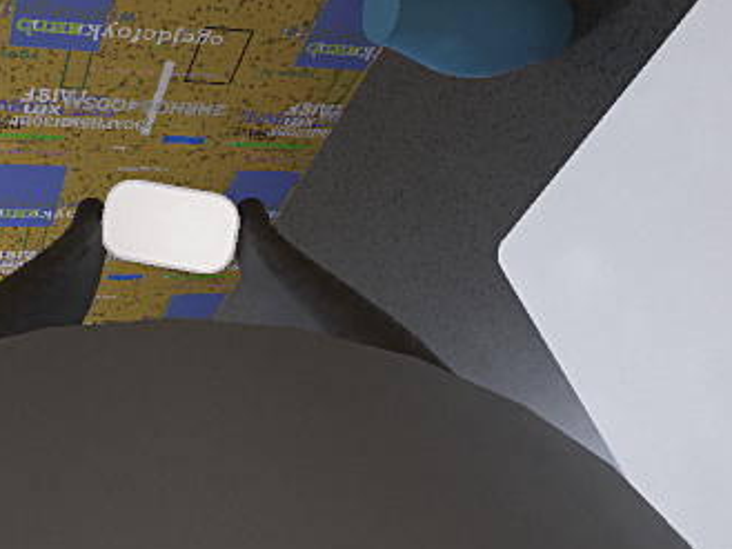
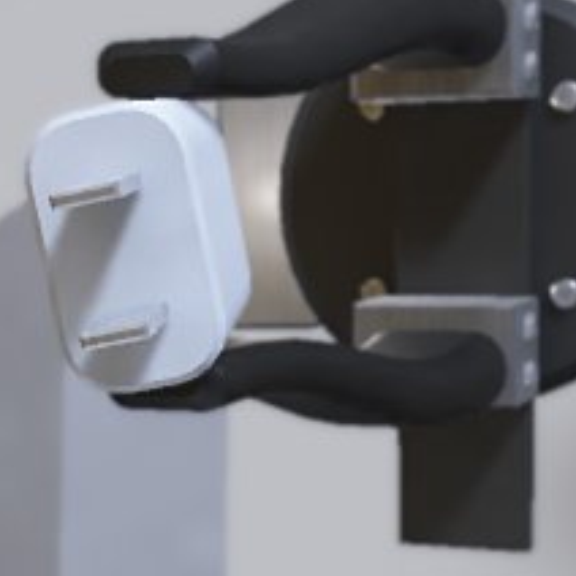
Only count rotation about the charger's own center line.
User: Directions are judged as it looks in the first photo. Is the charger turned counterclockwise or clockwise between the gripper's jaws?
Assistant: clockwise
